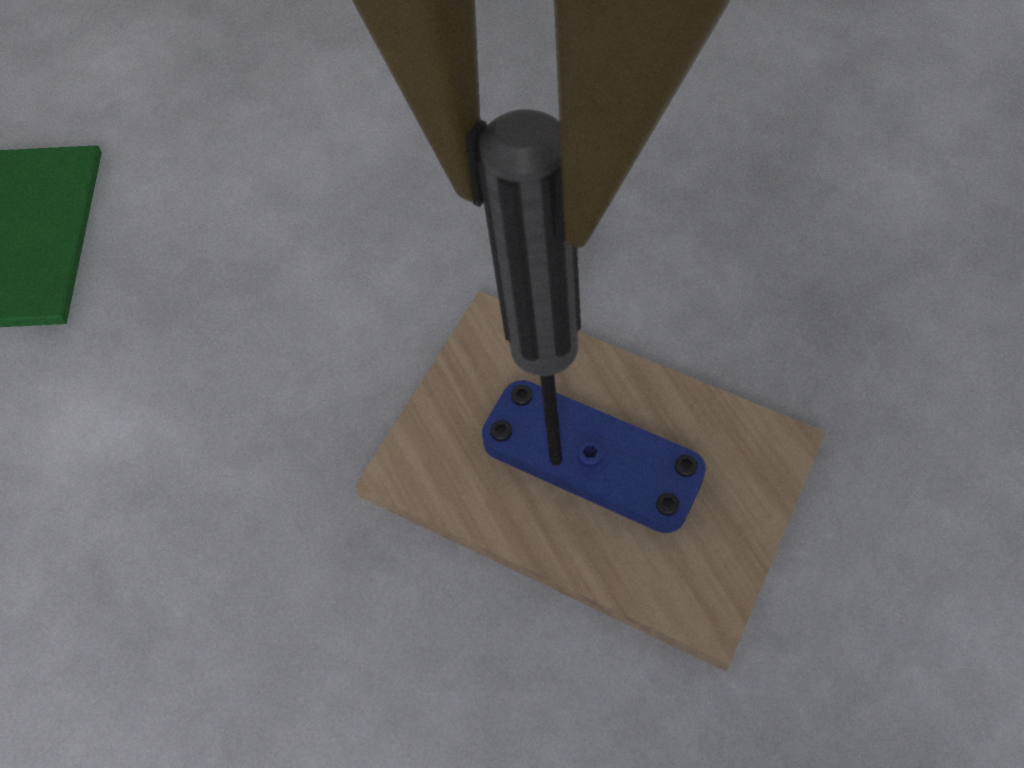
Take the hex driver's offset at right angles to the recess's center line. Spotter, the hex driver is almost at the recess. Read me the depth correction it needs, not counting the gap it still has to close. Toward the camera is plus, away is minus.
-5 mm
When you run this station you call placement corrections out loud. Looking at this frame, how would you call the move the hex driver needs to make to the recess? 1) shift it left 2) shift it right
2
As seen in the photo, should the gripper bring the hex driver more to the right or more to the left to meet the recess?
It should bring it more to the right.
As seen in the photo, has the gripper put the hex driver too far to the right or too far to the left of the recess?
It has put it too far to the left.
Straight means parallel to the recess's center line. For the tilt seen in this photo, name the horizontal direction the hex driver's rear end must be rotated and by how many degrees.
Right, 3°
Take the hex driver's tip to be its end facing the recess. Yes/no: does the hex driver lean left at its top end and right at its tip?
yes
